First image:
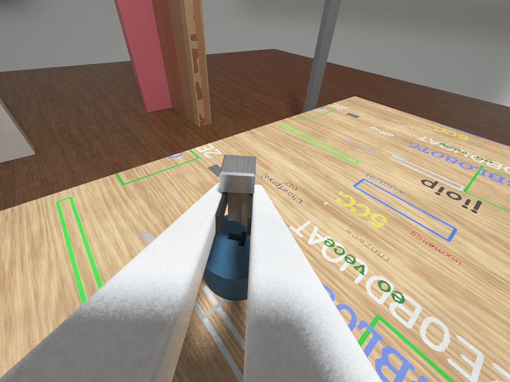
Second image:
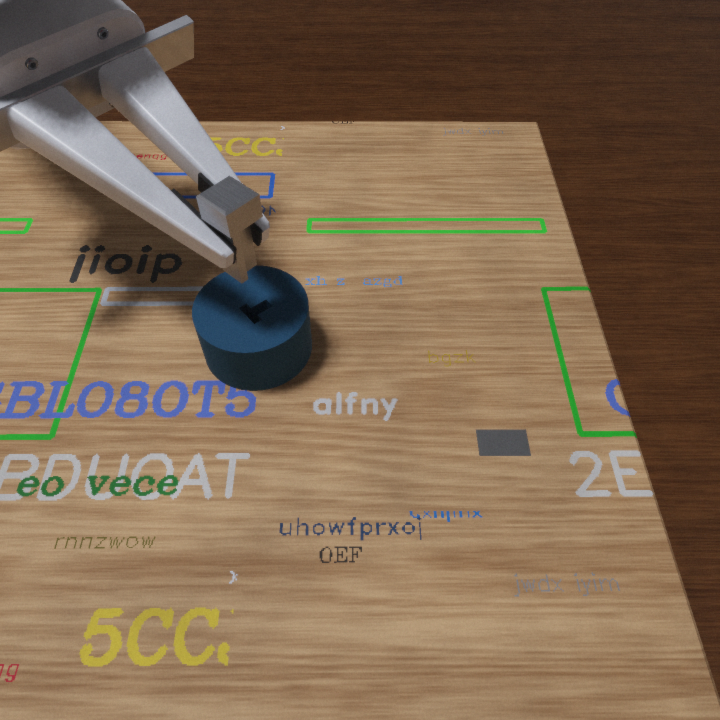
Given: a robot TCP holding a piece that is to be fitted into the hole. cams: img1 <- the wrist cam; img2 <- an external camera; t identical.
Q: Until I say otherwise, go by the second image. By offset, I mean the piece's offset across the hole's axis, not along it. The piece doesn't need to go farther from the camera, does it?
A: No, it doesn't.
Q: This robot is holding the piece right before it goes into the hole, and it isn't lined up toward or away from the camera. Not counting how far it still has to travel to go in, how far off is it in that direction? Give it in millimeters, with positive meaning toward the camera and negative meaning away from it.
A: -2.4 mm
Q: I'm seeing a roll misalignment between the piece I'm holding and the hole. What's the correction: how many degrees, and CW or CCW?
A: 9° CW
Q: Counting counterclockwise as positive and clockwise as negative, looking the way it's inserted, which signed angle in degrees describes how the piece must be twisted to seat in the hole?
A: -9°
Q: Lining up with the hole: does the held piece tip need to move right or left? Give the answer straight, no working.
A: right
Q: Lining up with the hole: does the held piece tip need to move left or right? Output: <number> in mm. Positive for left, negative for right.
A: -3.2
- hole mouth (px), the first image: (236, 237)
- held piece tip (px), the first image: (238, 218)
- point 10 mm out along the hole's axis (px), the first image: (236, 228)
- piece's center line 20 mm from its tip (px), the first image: (238, 195)
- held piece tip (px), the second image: (242, 269)
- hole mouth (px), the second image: (258, 309)
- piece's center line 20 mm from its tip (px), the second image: (236, 235)
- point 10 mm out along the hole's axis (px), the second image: (255, 295)
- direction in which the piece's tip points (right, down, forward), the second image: [-0.01, 0.59, 0.81]
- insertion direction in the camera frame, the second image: [-0.01, 0.59, 0.81]
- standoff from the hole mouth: 25.3 mm
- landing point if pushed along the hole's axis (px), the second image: (250, 306)
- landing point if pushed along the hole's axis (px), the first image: (238, 242)
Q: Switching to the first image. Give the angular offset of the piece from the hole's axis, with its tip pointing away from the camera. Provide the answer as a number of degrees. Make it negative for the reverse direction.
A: 0
